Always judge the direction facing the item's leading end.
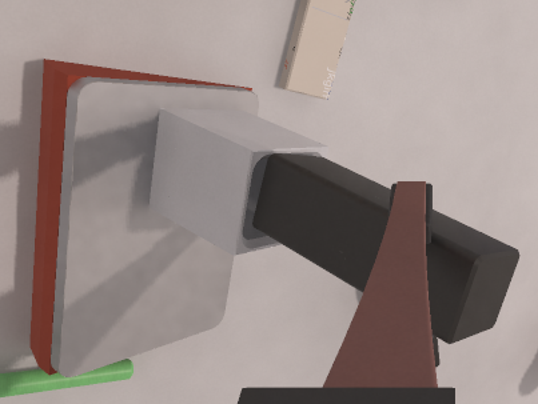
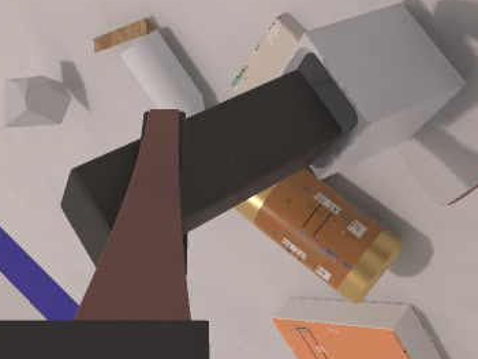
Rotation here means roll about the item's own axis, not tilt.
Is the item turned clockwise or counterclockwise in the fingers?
counterclockwise

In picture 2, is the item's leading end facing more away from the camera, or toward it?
away

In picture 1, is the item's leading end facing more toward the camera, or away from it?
away
